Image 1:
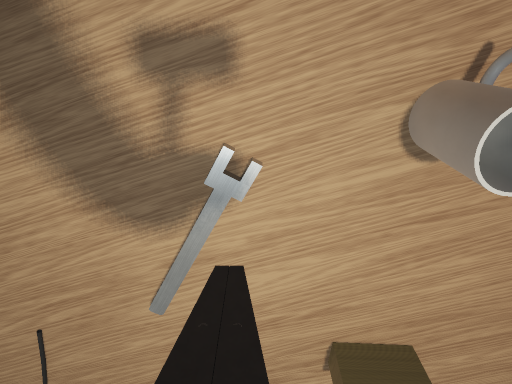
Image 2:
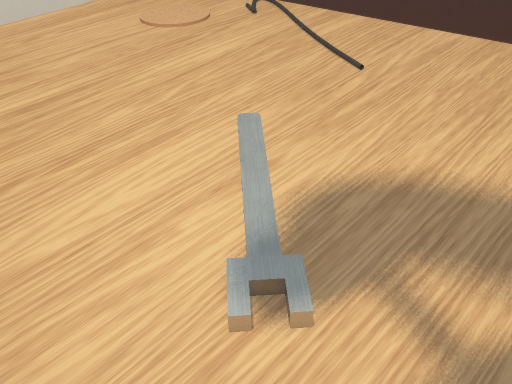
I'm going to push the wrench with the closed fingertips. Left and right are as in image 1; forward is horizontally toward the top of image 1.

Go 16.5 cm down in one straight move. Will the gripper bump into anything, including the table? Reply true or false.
false
